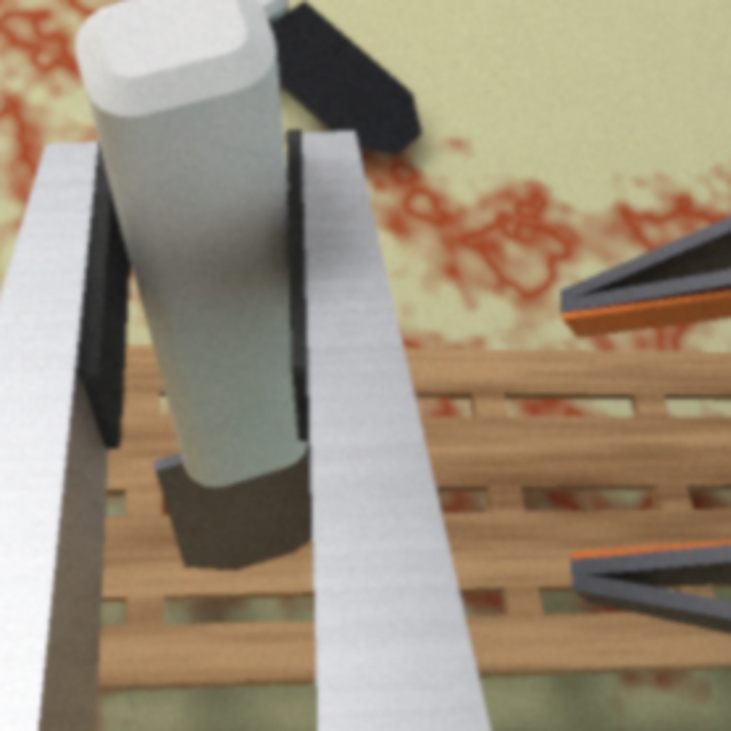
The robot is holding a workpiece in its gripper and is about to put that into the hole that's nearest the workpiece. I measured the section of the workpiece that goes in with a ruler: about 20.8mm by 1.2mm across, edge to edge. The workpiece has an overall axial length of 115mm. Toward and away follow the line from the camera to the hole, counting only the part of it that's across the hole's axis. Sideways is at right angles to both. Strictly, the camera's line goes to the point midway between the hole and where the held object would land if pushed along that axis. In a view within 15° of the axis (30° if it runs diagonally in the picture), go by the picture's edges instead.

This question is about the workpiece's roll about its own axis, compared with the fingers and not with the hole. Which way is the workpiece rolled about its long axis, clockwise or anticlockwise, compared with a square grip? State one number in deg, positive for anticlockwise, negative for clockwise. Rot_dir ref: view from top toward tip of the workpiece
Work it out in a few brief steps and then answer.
Across its tip, its midline runs from (235, 569) to (294, 550)
Square in the fingers, that would run from (234, 561) to (295, 558)
So it's rolled about 15° anticlockwise
Answer: 15

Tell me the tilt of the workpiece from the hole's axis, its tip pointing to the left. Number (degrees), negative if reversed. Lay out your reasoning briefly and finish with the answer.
Tip at (264, 559)
50 mm back along its center line: (237, 402)
If it were straight, that would be at (344, 397)
The difference has a component of 93.4 px to the left
At about 9.34 px/mm, that's 93.4 / 9.34 = 10.0 mm
Its top leans asin(10.0 / 50) = 12° that way, so its tip points to the right
Answer: -12

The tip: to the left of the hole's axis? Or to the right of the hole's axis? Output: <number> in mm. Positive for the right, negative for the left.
-0.4

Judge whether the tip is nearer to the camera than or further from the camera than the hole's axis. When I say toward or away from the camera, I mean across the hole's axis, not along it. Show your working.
Tip at (264, 559), hole at (244, 608)
Gap along the axis ≈ 27.7 mm
Pushed straight in, it lands at (232, 625)
Its miss has a component of 21.0 px nearer to the camera
Scale that way ≈ 6.81 px/mm
Offset = 21.0 / 6.81 = 3.1 mm
Answer: nearer

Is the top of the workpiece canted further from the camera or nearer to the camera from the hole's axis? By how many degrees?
nearer, 7 degrees

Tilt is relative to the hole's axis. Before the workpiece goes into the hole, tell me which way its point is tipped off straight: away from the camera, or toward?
Away

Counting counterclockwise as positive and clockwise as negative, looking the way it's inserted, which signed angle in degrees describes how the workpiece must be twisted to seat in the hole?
-12°

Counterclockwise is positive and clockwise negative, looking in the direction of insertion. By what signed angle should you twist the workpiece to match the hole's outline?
-12°

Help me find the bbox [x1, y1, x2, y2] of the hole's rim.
[164, 591, 323, 624]

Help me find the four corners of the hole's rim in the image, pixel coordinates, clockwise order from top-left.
(164, 595), (321, 591), (323, 620), (164, 624)

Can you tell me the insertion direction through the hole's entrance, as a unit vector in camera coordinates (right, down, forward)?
[-0.20, 0.63, 0.75]

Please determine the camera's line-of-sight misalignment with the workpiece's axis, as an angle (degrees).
19 degrees

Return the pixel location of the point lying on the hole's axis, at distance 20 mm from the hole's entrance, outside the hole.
(267, 561)

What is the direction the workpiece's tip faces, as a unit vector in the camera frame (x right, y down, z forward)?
[0.03, 0.62, 0.78]

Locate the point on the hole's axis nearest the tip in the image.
(277, 541)

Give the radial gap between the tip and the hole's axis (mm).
3.1 mm
